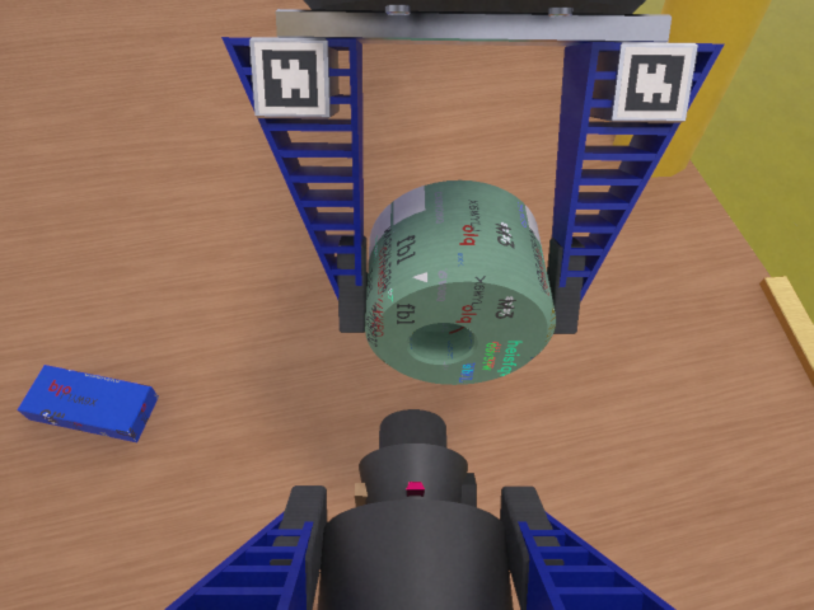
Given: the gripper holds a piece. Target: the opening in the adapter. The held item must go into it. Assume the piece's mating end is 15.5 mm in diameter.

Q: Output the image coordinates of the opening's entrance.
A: (442, 344)
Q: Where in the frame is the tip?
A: (412, 425)
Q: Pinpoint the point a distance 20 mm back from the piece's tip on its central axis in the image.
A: (413, 510)
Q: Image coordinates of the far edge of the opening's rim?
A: (442, 363)
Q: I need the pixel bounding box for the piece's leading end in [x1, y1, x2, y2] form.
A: [381, 409, 444, 439]
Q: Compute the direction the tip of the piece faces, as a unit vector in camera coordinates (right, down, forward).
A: [0.00, -0.77, 0.63]
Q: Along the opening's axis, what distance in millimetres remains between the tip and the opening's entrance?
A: 28 mm
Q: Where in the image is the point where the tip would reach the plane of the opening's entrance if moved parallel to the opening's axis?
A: (411, 329)
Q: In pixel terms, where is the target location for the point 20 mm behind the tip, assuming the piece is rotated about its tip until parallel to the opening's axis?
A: (413, 510)
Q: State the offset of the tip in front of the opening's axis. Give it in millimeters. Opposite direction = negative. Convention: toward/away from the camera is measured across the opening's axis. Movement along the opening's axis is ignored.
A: 7
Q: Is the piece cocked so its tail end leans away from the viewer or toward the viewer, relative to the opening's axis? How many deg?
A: 0°
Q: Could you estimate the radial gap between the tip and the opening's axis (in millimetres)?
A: 11
